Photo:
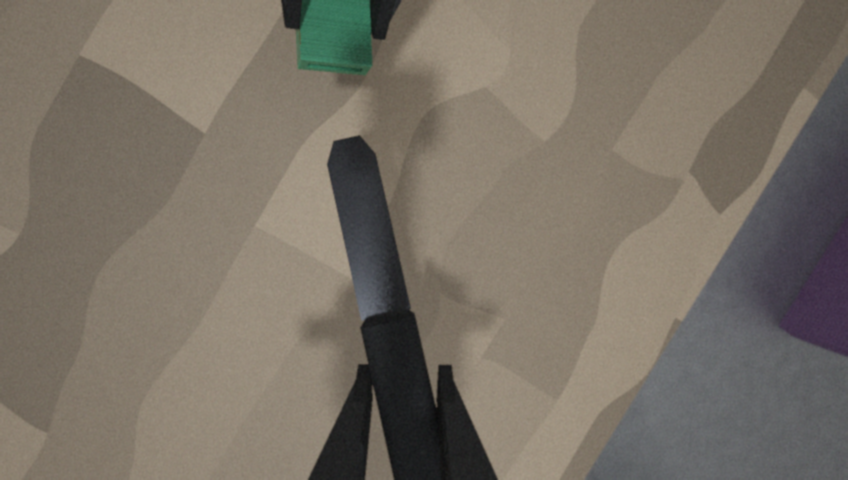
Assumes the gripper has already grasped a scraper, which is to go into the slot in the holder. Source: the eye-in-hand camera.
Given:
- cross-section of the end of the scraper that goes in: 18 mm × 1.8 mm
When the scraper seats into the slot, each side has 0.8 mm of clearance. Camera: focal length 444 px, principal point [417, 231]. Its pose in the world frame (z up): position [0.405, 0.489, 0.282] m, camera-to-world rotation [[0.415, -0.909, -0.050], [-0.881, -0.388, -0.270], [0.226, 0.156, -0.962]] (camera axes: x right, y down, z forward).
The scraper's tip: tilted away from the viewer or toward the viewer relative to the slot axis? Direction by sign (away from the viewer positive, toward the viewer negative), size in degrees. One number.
+3.2
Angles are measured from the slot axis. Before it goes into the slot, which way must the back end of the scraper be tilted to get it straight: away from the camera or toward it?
The back end must be tilted 3.2° away from the camera.
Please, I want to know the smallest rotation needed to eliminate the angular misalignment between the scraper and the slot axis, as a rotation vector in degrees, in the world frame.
[0, -4, -9]
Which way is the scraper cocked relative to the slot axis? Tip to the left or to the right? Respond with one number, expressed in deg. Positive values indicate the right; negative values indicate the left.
-9.5
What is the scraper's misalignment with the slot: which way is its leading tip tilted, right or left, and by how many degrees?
Left, 9.5 degrees
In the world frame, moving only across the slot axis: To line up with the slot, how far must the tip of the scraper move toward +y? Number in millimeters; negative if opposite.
+2.6
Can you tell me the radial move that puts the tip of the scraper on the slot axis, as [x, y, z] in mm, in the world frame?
[-1.1, 2.6, 0.7]
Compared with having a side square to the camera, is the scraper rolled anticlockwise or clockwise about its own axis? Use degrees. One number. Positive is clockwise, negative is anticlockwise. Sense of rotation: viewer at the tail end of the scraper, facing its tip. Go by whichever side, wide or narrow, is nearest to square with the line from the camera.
-4.4
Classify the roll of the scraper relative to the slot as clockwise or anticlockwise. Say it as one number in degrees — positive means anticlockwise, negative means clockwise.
+20.3
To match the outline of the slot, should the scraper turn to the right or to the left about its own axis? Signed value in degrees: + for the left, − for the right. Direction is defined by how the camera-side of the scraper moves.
-20.3
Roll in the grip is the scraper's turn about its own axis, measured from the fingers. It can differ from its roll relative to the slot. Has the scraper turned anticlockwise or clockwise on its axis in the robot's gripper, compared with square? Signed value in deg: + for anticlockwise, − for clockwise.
+0.3
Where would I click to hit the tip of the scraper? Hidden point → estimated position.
[346, 138]
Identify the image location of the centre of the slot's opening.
[335, 68]
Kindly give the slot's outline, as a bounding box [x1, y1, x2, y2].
[306, 63, 362, 72]
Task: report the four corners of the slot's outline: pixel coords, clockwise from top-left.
[308, 63], [362, 68], [360, 72], [306, 67]
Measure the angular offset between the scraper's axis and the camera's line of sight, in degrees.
73.5°
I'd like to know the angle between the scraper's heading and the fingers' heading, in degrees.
60.6°
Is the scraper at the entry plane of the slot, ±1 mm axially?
no
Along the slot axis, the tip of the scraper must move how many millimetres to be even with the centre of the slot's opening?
25.2 mm
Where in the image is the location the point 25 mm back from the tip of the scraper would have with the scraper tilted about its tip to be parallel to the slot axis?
[350, 206]
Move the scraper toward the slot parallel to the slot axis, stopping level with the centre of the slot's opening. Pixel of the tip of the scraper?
[343, 69]
